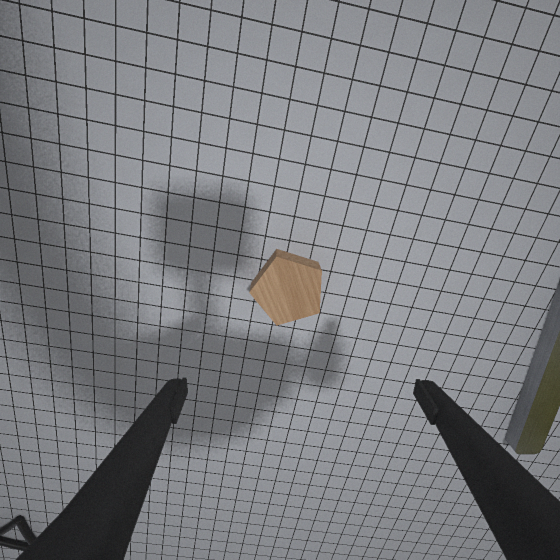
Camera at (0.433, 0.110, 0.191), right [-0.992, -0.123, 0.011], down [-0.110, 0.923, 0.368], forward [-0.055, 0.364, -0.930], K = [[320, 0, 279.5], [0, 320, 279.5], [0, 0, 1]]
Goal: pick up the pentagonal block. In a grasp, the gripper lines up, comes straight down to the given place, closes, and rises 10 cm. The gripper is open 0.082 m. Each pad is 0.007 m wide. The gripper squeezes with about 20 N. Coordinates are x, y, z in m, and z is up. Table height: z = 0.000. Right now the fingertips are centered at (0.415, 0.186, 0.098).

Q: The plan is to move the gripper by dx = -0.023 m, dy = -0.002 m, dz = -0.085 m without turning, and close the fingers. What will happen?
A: A finger hits the pentagonal block on the way in.

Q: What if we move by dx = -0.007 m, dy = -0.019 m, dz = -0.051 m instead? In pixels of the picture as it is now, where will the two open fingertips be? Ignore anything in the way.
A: (228, 283) and (396, 285)

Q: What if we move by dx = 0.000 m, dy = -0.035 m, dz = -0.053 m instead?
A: (217, 250) and (389, 252)

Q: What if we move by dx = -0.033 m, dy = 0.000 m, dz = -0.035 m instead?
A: (277, 340) and (450, 341)

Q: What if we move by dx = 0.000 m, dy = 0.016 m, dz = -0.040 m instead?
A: (207, 356) and (373, 357)
